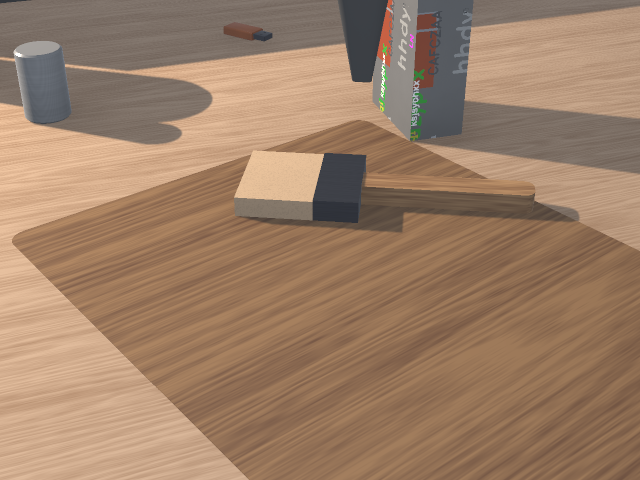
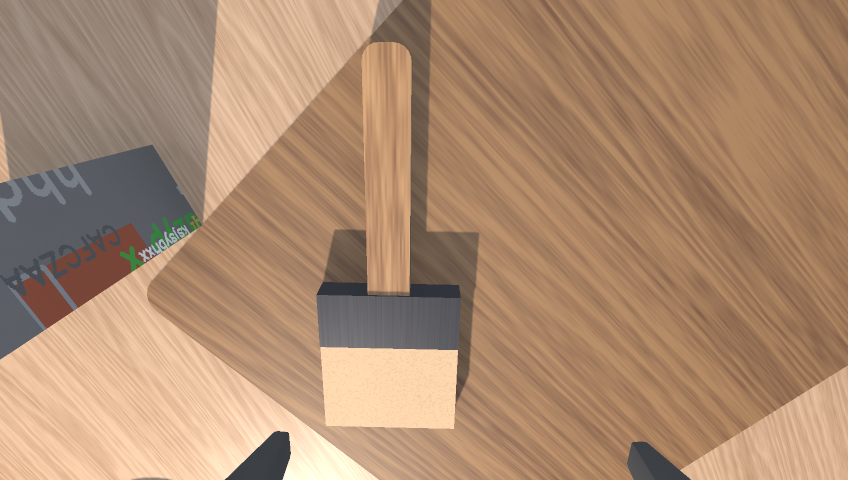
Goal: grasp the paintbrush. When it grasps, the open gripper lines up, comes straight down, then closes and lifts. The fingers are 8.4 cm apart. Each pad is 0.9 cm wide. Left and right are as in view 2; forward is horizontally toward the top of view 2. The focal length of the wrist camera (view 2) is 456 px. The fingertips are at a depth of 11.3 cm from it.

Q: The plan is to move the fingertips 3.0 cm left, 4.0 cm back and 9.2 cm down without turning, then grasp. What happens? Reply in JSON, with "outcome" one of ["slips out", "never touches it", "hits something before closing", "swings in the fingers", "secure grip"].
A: {"outcome": "secure grip"}

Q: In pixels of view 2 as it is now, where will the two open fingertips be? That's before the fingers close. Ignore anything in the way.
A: [291, 360] and [471, 365]

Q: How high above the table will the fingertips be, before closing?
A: 0.8 cm
